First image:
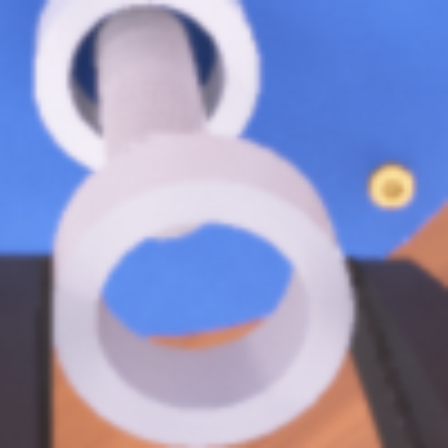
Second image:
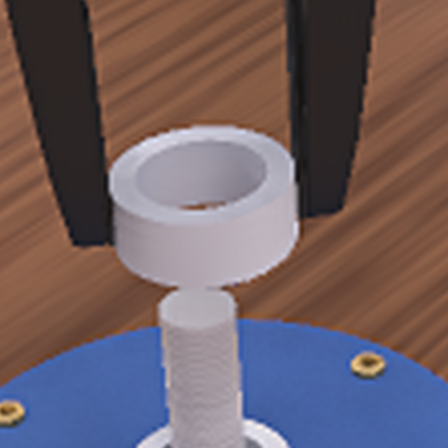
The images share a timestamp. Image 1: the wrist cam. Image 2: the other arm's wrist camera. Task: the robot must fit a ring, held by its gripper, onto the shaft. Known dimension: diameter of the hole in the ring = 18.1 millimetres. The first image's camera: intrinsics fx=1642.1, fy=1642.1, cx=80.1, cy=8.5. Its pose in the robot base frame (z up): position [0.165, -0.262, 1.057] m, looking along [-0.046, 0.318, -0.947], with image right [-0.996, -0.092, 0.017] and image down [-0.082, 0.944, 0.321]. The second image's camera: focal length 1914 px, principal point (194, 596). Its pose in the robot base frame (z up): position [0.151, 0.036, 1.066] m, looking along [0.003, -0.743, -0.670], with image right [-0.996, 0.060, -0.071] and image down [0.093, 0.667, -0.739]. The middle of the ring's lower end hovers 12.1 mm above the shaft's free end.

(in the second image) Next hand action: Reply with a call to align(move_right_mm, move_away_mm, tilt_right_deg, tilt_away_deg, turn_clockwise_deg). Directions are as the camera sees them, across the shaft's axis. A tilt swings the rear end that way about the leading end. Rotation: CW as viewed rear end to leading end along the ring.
align(-2.1, 1.5, 1, 1, 0)
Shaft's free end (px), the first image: (163, 187)
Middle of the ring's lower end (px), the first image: (193, 261)
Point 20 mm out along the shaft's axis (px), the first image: (178, 286)
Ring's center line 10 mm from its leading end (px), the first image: (202, 317)
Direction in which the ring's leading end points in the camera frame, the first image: [-0.01, -0.33, 0.94]
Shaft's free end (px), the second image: (197, 306)
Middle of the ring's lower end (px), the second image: (206, 238)
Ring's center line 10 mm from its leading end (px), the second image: (200, 174)
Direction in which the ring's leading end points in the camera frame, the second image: [0.08, 0.73, 0.68]
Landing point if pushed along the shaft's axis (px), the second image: (212, 311)
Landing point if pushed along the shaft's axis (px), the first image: (183, 203)
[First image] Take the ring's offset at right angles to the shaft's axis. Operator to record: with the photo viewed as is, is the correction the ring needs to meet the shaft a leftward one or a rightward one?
Leftward
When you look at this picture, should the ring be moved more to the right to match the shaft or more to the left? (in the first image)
left
